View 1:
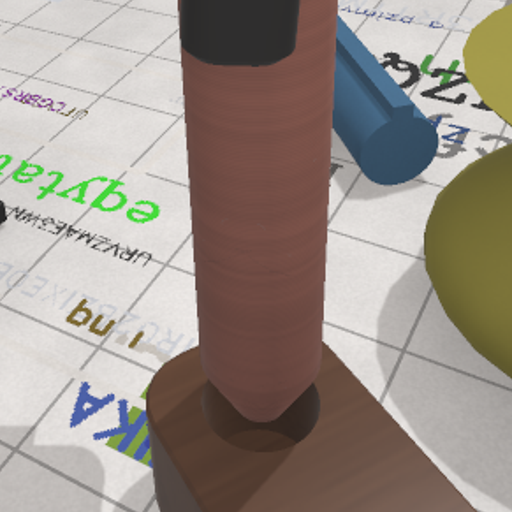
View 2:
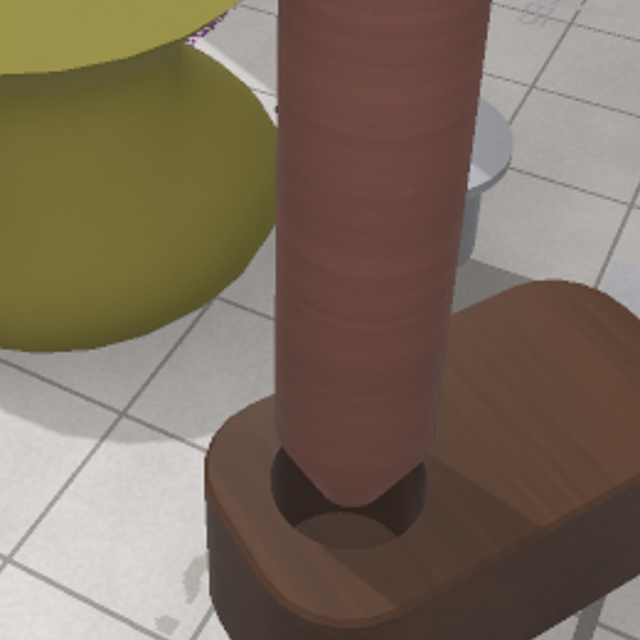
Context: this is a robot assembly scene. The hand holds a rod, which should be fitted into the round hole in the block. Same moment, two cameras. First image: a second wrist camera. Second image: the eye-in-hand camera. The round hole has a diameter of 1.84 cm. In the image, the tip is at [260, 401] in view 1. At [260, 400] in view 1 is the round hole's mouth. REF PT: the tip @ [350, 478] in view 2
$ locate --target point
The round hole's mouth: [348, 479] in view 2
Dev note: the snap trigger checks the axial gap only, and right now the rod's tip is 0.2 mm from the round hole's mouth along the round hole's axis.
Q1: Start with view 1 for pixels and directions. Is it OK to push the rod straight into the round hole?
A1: Yes. It's lined up and straight, so guide it straight in.
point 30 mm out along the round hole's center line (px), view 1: [259, 256]
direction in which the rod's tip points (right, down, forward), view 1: [0.07, 0.84, 0.53]
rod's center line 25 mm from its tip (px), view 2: [361, 328]
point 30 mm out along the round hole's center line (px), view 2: [360, 295]
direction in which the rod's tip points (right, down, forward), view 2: [-0.01, 0.81, 0.59]
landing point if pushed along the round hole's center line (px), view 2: [350, 479]
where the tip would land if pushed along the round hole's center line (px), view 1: [260, 401]
